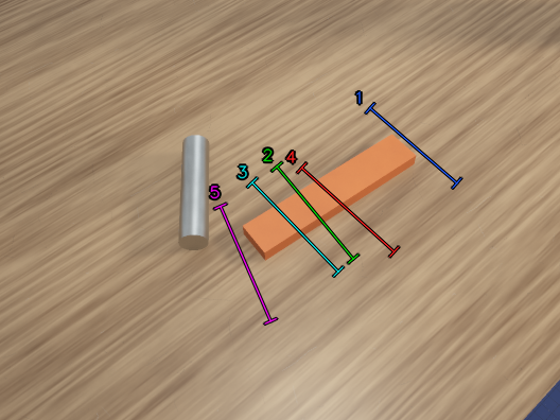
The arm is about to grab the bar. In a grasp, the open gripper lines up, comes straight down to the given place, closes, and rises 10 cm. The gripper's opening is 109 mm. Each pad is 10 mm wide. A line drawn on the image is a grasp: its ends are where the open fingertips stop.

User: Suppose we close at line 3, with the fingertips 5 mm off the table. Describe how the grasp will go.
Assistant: It's held firmly, and lifts cleanly.
